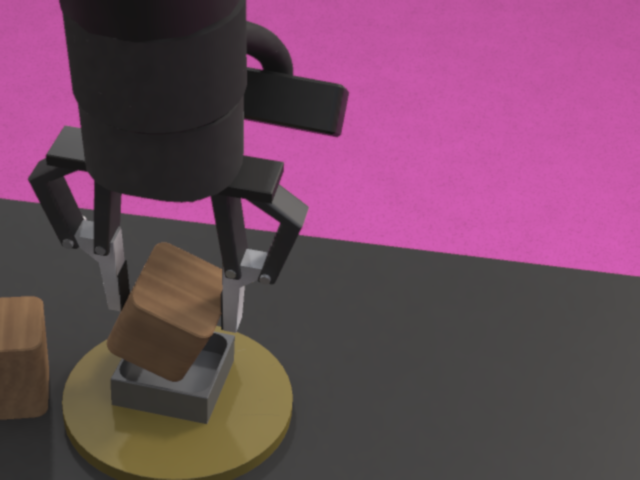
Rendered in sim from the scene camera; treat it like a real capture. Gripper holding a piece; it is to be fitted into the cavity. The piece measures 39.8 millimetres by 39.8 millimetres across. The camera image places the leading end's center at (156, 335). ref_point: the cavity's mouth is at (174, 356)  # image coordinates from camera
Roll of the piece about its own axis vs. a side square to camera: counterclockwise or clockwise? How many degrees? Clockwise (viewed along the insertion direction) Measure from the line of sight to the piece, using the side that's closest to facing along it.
counterclockwise, 4.8 degrees
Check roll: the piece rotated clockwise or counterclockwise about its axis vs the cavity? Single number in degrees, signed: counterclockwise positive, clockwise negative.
0.4
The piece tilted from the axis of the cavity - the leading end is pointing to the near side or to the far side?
far side
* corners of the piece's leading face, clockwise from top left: (134, 288), (205, 323), (179, 385), (103, 349)
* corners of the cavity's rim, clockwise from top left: (145, 319), (231, 336), (205, 395), (113, 377)
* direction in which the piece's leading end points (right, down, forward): [-0.39, 0.55, 0.73]
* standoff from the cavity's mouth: 12.6 mm
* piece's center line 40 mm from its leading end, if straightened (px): (155, 268)
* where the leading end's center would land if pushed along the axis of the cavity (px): (156, 356)
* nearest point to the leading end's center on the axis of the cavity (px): (174, 336)
